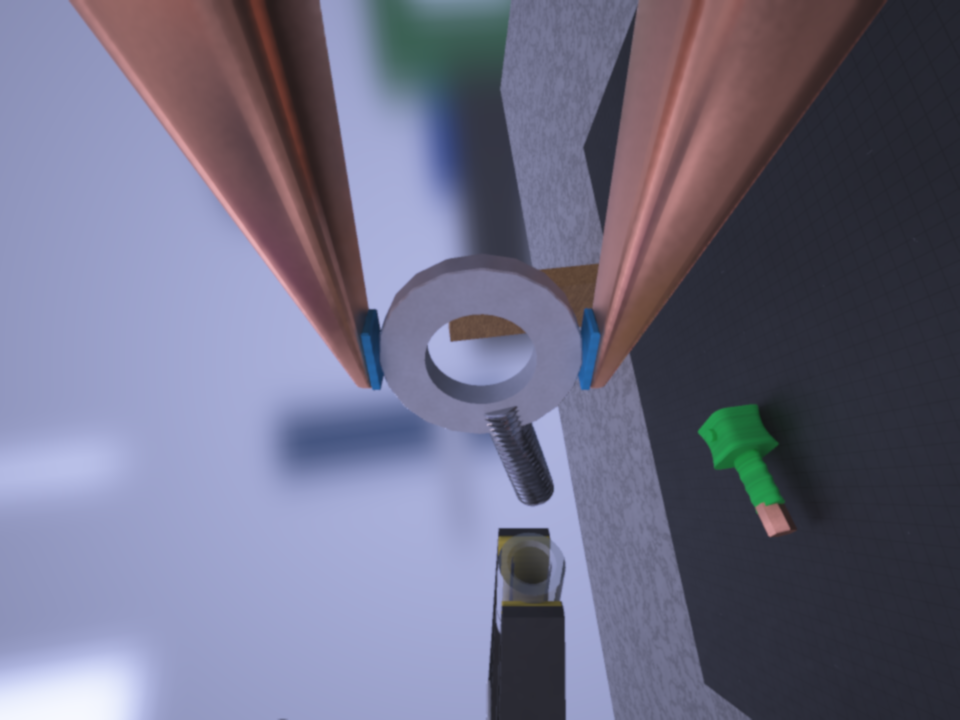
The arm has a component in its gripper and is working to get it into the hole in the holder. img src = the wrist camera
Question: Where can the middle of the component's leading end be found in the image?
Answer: (535, 490)

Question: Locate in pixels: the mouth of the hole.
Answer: (531, 562)

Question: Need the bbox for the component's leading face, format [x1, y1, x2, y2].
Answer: [517, 475, 554, 506]

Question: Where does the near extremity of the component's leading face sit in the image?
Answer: (534, 506)

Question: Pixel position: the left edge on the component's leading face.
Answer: (517, 491)

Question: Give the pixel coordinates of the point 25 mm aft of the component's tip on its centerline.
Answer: (508, 421)

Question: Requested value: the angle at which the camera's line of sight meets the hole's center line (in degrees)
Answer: 32

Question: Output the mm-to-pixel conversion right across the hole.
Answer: 3.7

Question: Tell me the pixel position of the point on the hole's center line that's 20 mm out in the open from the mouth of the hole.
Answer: (536, 517)

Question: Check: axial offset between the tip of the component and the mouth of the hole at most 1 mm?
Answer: no

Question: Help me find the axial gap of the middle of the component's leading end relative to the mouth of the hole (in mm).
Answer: 24.7

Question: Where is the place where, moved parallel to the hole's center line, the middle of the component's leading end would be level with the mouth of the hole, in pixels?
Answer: (530, 547)

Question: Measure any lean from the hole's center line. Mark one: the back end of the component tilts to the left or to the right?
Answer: left

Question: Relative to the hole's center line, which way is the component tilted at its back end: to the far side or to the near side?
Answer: near side

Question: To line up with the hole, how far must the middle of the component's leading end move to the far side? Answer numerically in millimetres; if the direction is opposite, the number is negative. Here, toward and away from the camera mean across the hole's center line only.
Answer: -4.3

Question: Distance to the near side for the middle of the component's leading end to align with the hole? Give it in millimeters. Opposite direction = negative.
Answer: 4.3

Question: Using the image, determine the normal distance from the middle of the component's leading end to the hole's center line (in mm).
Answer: 4.4
